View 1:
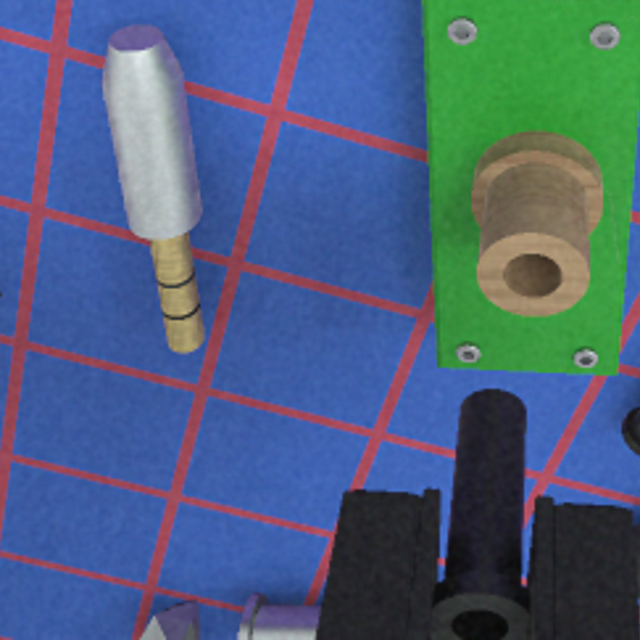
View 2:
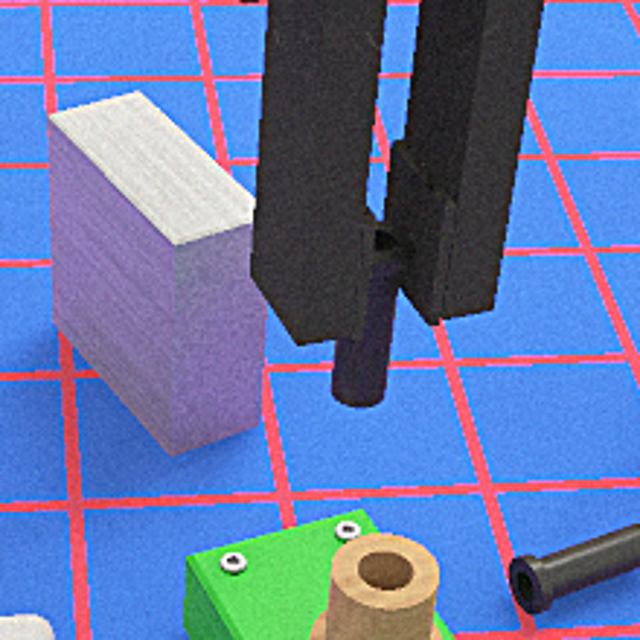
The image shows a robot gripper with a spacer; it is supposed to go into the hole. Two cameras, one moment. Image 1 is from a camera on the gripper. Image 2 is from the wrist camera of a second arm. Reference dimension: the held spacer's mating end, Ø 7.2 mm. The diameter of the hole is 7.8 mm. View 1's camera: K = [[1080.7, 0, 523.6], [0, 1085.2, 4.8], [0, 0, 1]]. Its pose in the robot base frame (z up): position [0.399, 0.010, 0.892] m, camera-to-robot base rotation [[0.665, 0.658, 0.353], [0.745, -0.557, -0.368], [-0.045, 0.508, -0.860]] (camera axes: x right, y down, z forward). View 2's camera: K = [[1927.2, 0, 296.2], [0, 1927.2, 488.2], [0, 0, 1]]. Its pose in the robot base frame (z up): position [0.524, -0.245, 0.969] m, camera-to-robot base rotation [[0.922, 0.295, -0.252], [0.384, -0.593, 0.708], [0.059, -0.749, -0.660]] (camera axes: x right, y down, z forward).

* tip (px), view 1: (493, 412)
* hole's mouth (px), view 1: (533, 275)
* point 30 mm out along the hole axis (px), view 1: (522, 478)
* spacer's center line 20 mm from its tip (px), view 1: (481, 594)
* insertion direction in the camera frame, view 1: [0.05, -0.51, 0.86]
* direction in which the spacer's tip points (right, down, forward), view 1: [0.03, -0.49, 0.87]
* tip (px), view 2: (357, 391)
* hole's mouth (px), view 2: (385, 570)
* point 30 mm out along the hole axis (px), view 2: (407, 398)
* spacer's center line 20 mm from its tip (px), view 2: (372, 260)
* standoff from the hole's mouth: 27.1 mm
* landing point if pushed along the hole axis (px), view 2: (342, 544)
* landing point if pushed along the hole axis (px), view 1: (507, 235)
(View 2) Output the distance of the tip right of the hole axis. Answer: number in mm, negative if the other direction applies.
-6.3
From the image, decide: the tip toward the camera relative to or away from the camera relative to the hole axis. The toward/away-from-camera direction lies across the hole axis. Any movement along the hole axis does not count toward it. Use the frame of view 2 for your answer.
away
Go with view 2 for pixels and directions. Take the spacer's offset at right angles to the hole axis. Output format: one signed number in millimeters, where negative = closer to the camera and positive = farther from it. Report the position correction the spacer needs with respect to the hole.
-4.1
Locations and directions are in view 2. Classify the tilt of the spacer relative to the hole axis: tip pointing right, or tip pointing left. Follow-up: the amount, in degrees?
0 degrees
